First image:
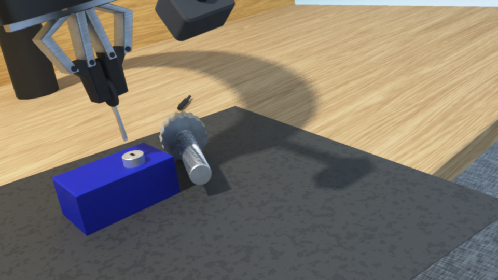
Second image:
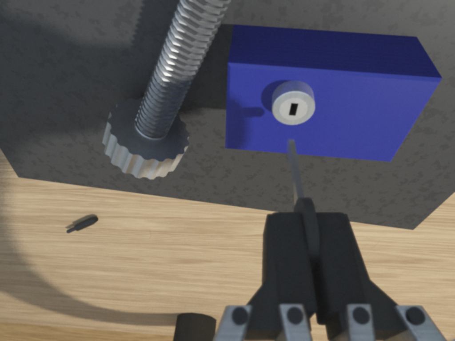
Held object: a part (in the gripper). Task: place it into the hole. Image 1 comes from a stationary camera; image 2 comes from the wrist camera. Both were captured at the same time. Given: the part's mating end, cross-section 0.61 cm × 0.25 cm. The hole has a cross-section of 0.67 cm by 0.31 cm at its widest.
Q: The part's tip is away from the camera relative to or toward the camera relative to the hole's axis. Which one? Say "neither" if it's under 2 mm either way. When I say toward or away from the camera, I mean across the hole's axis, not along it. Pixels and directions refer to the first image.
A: Away
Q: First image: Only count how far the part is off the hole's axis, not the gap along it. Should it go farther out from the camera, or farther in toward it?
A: Farther in toward the camera, 8 mm.
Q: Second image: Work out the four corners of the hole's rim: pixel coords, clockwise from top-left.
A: (291, 102), (298, 103), (295, 115), (288, 115)
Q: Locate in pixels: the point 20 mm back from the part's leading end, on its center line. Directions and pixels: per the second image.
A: (295, 177)
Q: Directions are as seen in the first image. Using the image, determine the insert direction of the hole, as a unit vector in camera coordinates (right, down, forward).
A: [0.12, 0.92, 0.38]
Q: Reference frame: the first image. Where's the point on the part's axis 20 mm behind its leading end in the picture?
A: (118, 119)
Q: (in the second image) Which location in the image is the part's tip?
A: (289, 140)
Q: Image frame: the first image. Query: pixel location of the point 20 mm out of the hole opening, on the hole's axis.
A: (127, 133)
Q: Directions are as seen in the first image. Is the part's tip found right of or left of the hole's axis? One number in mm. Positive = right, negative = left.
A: -3
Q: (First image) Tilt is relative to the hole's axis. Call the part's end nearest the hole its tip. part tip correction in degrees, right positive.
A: -6
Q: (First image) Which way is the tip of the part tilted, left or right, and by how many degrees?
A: Right, 6 degrees
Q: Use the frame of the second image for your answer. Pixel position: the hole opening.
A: (293, 109)
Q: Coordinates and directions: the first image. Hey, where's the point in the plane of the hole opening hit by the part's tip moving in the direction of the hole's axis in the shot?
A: (128, 151)
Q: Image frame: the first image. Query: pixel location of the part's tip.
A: (125, 140)
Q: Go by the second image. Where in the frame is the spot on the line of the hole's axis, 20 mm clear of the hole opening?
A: (295, 140)
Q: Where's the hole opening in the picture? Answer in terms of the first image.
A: (132, 154)
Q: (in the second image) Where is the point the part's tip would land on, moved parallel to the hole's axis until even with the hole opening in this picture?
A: (288, 124)
